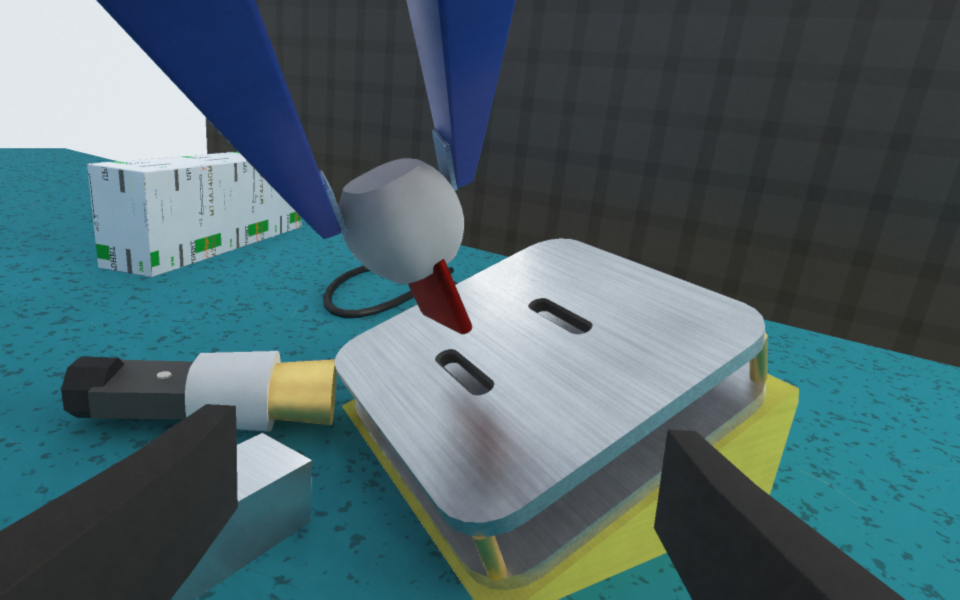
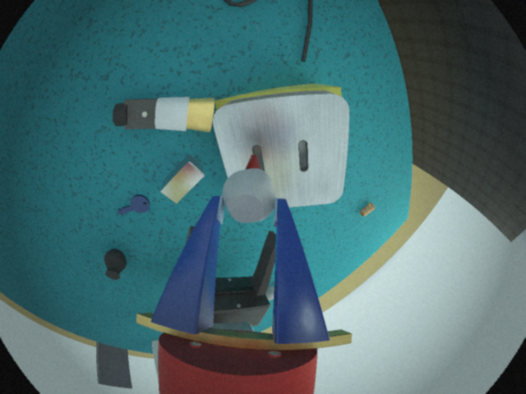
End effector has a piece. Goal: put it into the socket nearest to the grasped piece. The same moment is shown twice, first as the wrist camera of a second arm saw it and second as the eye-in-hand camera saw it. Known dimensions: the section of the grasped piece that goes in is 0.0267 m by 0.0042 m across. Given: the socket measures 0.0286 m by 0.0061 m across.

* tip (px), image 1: [446, 320]
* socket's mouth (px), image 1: [463, 370]
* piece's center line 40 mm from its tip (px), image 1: [393, 202]
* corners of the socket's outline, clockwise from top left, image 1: [435, 357], [450, 348], [494, 385], [477, 395]
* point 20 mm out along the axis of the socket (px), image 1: [445, 318]
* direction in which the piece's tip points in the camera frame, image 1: [0.33, 0.81, 0.48]
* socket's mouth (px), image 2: [258, 161]
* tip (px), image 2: [257, 169]
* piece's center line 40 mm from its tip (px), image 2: [248, 200]
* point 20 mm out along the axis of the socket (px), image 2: [257, 173]
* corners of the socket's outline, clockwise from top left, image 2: [252, 146], [259, 145], [264, 174], [257, 175]
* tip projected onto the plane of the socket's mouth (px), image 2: [259, 158]
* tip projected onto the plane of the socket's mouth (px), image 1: [461, 366]
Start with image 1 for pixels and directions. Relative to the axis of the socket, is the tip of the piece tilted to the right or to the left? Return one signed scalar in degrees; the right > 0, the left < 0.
5
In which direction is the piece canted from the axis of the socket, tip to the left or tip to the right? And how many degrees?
right, 5°
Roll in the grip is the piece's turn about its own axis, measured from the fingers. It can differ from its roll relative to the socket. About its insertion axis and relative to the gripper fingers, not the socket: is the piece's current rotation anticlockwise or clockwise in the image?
anticlockwise
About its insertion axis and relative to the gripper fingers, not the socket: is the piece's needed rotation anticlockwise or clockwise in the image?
clockwise
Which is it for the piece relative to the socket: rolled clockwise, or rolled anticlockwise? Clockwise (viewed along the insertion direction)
anticlockwise
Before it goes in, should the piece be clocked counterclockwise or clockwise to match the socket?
clockwise
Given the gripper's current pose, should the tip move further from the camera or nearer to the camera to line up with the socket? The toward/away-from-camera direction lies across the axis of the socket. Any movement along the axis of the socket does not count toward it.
nearer
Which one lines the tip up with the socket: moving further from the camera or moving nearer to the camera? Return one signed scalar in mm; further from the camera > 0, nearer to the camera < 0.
-2.5
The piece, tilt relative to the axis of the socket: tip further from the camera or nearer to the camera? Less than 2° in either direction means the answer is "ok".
ok
